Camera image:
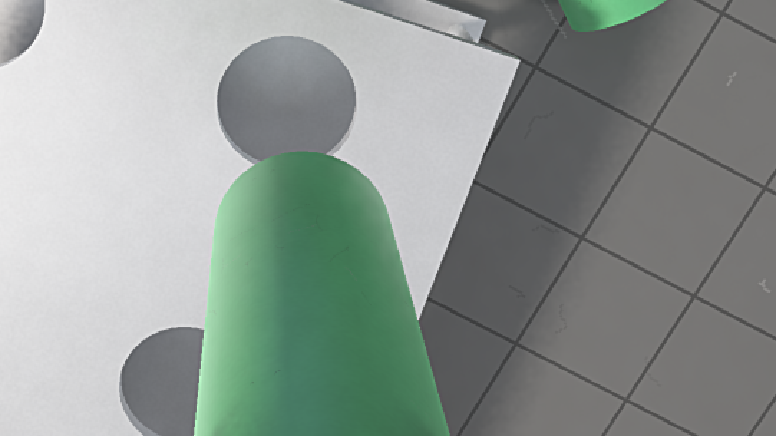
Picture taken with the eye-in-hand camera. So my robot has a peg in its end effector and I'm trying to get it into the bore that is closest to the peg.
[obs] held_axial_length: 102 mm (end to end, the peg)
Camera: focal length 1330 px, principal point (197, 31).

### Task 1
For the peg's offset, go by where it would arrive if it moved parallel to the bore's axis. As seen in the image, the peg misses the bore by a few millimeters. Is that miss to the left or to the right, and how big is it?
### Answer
To the right, 1 mm

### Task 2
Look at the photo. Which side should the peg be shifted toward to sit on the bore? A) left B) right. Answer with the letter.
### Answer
A

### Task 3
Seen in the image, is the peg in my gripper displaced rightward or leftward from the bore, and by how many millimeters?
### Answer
Rightward, 1 mm
